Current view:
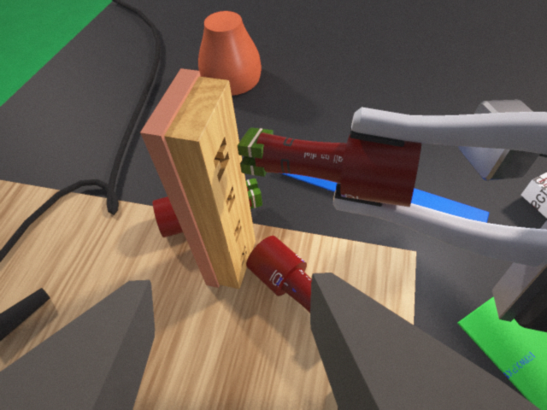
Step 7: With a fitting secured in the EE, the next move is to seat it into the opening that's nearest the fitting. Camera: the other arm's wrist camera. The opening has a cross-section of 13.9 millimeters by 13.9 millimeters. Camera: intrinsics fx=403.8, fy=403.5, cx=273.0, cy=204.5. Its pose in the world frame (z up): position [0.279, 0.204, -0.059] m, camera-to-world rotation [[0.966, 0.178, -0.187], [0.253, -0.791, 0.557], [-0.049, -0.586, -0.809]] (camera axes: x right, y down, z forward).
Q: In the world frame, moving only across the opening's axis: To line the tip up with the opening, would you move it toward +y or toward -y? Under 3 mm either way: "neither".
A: -y
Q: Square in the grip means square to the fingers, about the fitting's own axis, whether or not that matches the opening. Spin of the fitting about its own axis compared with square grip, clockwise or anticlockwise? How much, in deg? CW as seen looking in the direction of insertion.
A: 1° anticlockwise
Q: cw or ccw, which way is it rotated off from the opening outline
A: cw
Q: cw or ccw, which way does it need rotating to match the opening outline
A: ccw
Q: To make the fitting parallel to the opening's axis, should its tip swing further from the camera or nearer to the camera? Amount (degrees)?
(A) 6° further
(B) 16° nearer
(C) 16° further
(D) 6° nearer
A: D
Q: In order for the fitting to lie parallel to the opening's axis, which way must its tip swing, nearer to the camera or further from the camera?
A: nearer
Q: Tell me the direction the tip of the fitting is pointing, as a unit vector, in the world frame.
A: [-0.99, 0.06, -0.09]
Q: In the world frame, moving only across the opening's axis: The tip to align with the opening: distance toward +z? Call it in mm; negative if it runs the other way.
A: -2.7
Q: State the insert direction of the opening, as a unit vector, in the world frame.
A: [-1.00, 0.00, 0.00]
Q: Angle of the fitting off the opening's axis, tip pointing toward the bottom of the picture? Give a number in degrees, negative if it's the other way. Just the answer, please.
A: +1
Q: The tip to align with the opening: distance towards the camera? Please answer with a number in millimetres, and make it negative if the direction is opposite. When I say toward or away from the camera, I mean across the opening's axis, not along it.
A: +1.1
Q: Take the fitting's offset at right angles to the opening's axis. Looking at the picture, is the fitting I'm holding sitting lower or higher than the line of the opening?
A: higher
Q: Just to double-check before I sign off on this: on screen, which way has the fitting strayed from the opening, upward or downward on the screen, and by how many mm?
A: Upward, 5.4 mm
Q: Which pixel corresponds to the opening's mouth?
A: [221, 159]
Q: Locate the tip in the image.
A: [245, 150]
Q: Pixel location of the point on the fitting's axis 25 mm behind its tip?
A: [303, 158]
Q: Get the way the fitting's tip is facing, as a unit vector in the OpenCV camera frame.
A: [-0.94, -0.17, 0.29]
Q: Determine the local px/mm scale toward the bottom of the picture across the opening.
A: 2.4
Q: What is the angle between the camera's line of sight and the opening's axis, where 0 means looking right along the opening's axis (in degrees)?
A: 71
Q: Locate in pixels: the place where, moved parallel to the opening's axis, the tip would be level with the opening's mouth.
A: [224, 146]
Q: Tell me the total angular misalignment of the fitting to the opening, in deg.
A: 6
